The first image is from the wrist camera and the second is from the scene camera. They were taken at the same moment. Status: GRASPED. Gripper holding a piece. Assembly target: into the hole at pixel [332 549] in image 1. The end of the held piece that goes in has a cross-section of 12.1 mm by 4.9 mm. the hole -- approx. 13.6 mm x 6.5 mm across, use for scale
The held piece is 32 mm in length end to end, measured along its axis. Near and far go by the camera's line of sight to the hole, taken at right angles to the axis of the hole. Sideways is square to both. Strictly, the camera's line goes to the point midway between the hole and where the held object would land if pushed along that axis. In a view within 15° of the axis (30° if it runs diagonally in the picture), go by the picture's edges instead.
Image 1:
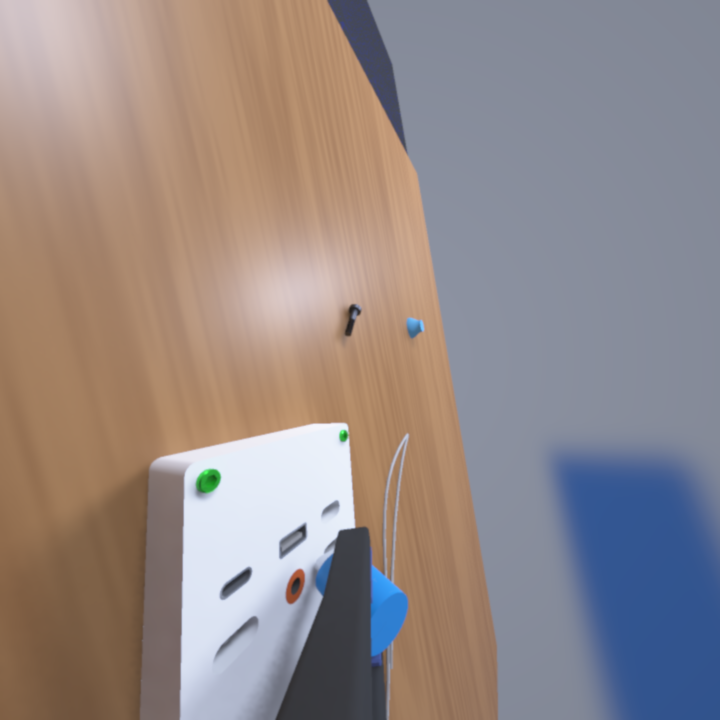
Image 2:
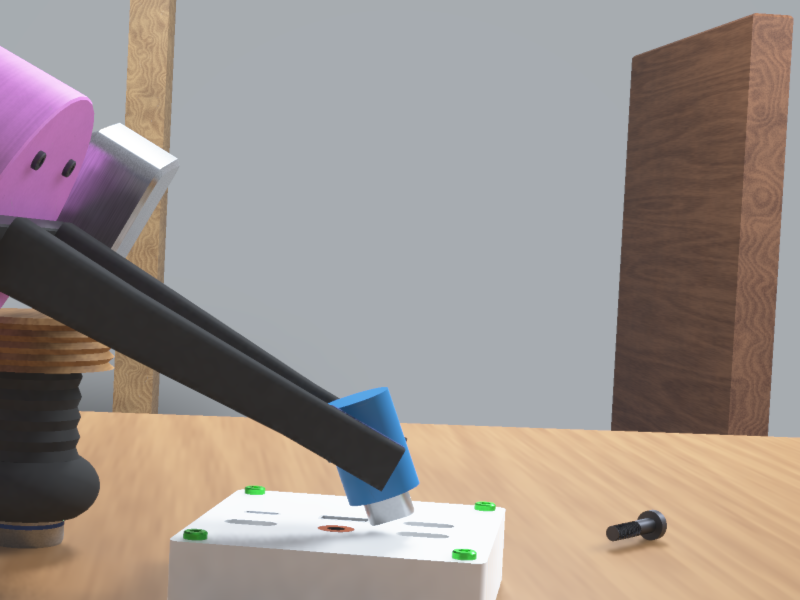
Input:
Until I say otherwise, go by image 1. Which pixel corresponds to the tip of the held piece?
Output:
[327, 558]
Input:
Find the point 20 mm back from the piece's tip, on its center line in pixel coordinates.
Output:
[360, 593]
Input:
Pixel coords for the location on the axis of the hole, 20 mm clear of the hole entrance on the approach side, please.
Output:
[375, 561]
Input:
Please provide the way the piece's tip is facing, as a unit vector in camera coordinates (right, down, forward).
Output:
[-0.64, 0.04, 0.77]
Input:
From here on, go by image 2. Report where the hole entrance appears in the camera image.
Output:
[422, 535]
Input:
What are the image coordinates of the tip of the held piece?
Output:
[392, 518]
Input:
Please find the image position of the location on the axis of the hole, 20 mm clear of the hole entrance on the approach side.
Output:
[426, 455]
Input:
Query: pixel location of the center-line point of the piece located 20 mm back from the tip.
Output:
[367, 444]
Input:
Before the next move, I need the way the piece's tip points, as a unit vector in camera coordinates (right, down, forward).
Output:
[0.31, 0.94, 0.12]
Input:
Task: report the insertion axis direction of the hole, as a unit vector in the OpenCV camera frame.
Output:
[-0.05, 1.00, 0.05]
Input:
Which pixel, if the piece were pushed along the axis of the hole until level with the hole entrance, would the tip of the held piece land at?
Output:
[392, 531]
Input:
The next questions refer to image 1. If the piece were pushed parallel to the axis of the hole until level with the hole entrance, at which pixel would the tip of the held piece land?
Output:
[321, 556]
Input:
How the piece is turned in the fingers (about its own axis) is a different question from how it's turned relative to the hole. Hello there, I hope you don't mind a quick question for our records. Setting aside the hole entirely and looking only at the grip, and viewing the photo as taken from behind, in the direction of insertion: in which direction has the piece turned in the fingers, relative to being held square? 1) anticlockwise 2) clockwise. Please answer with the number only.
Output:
2
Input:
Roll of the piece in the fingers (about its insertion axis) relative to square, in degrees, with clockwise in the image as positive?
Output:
7°
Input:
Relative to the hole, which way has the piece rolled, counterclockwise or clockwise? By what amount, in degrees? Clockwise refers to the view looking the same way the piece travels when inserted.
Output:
0 deg
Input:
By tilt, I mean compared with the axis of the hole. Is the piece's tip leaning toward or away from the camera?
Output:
It's leaning away from the camera.
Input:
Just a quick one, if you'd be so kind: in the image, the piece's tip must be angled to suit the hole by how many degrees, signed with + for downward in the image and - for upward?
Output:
+17°
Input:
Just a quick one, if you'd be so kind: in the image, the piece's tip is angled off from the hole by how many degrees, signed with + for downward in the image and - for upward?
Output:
-17°
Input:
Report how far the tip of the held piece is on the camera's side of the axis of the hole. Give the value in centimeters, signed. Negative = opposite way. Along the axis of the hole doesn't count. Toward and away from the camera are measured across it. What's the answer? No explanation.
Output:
+0.73
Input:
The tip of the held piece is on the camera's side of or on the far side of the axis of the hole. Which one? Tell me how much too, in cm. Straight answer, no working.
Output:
0.73 cm to the camera's side
